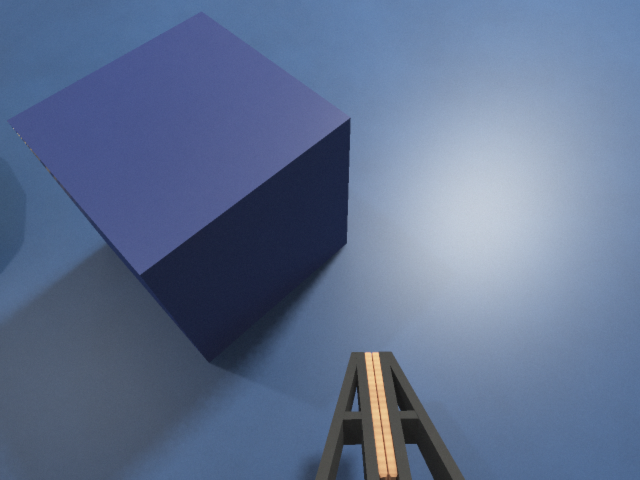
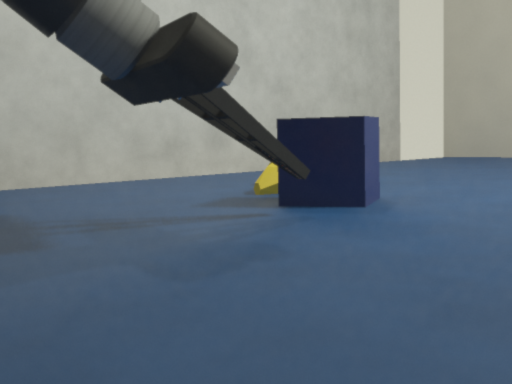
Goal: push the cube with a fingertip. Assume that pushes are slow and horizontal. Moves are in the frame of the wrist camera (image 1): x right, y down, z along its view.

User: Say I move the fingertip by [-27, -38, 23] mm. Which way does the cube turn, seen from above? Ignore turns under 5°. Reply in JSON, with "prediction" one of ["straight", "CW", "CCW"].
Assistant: {"prediction": "CCW"}
